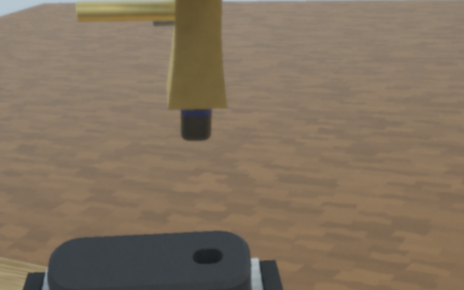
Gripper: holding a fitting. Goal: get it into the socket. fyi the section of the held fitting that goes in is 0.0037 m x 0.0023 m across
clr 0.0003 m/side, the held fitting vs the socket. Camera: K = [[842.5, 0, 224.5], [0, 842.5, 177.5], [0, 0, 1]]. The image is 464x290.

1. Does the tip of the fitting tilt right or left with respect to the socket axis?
left

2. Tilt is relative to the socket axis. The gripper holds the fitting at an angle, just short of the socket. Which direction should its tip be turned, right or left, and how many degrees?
Right, 2.3 degrees

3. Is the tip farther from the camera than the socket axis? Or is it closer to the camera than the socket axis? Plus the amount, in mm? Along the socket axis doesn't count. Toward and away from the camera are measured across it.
1.1 mm closer

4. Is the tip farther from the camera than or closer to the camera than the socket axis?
closer

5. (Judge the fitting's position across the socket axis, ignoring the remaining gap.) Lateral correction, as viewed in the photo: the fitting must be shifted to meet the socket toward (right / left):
Right

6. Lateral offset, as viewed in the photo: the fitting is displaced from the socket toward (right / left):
Left
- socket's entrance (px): [207, 255]
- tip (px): [195, 135]
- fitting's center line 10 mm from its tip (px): [196, 64]
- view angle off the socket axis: 44.5°
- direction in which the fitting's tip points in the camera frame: [-0.03, 0.77, 0.63]
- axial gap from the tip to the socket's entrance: 21.9 mm
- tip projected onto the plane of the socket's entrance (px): [200, 261]
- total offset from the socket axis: 1.5 mm
